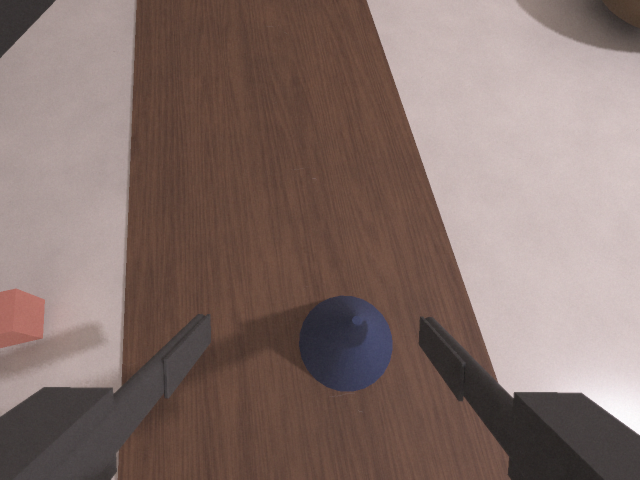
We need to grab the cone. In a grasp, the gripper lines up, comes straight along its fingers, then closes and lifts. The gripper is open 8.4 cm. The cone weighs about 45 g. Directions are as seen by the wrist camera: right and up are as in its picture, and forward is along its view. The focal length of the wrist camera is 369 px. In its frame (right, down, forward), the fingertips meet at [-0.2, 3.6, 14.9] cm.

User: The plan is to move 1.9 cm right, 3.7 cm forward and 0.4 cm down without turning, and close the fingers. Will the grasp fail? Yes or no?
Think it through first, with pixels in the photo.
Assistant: Open fingertips: [269, 317] and [435, 319]
Their height above the table: 3.6 cm
Way in: clear.
The fingers overlap it by 2.4 cm from their tips.
Width at the pads: 2.5 cm
Once gripped, the pads press on it about 25° from head-on.
Weight: about 45 g
Center of mass: [348, 336]
The pads can hold that.
Answer: No

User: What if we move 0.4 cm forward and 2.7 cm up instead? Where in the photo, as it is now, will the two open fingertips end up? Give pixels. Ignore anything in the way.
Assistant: [213, 260] and [416, 263]

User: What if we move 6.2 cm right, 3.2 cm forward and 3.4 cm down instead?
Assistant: [357, 382] and [528, 384]
